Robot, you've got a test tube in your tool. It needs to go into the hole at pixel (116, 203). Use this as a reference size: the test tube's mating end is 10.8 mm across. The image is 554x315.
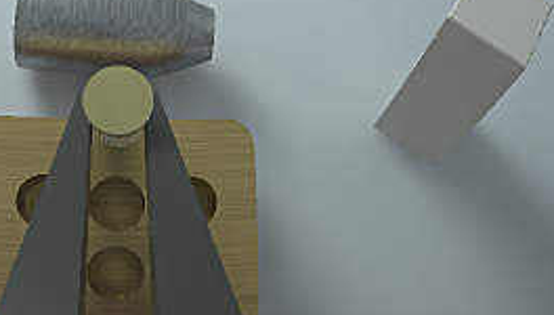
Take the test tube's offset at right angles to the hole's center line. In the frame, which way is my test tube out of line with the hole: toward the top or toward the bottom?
top

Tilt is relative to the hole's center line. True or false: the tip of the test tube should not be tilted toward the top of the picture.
True

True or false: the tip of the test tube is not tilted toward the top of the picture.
False

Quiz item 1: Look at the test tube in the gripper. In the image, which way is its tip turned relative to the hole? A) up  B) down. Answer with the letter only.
A
